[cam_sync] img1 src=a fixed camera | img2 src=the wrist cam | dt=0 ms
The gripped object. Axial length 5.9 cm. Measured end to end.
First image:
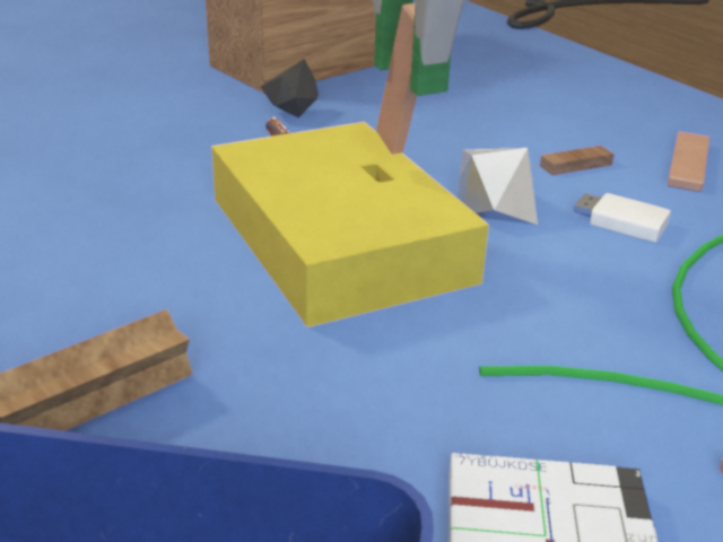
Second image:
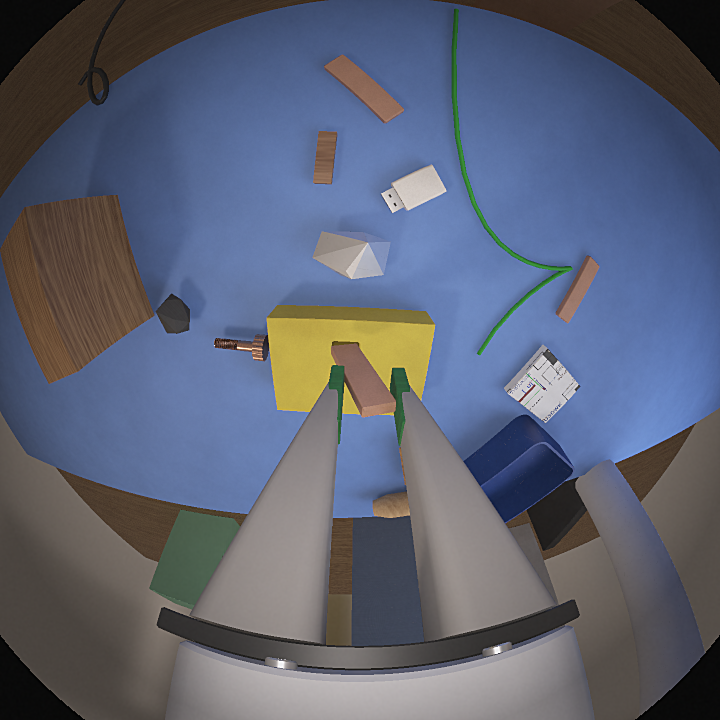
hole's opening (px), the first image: (377, 172)
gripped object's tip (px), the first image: (389, 142)
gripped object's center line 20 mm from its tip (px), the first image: (398, 102)
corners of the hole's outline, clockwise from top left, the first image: (360, 164), (376, 162), (395, 179), (379, 182)
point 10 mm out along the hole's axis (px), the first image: (378, 149)
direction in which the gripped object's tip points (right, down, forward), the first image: [-0.15, 0.66, 0.73]
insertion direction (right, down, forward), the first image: [-0.03, 0.85, 0.53]
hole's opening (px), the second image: (345, 347)
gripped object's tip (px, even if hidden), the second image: (343, 348)
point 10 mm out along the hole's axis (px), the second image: (344, 354)
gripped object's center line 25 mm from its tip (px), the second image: (356, 369)
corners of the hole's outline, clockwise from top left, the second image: (331, 341), (359, 342), (359, 353), (331, 351)
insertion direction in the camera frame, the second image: [0.00, -0.48, 0.88]
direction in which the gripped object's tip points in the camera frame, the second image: [-0.31, -0.47, 0.83]
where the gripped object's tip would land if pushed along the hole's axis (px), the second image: (344, 339)
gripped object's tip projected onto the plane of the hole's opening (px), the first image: (387, 169)
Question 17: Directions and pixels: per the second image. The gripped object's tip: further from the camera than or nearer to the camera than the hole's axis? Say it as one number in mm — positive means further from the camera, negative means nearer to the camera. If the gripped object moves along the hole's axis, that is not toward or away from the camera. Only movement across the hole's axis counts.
-5.0
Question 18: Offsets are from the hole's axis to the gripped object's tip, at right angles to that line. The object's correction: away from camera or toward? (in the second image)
Away from the camera.
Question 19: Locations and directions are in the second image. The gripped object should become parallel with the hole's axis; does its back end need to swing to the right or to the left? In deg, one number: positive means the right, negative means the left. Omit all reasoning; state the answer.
-18
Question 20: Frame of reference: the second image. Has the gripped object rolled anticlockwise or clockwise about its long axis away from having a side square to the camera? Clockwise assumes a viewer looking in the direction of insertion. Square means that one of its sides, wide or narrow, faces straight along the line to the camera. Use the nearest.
clockwise
